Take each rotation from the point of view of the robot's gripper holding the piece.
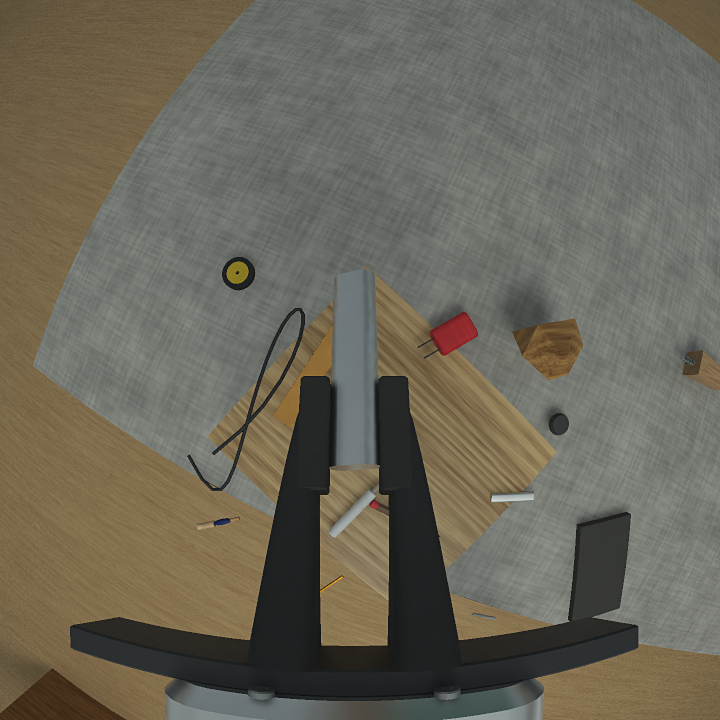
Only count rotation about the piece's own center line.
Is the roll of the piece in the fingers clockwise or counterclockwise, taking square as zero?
Counterclockwise
